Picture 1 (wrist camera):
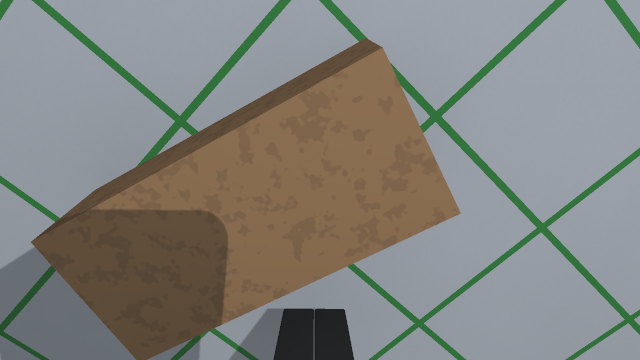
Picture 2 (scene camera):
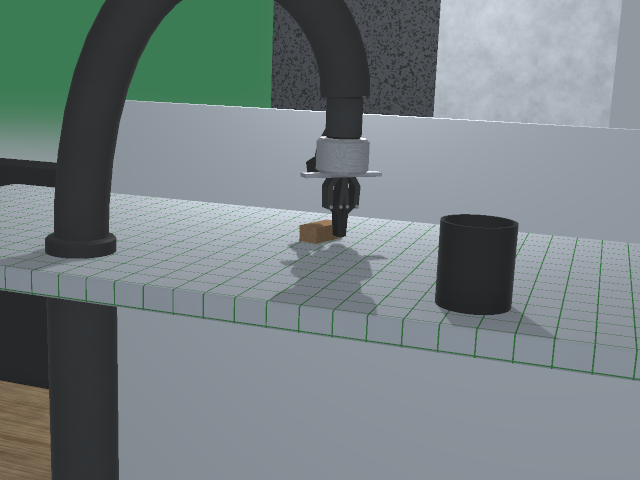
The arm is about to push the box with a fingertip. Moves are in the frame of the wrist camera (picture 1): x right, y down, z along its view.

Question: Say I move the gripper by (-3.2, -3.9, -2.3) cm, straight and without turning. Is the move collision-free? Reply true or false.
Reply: false
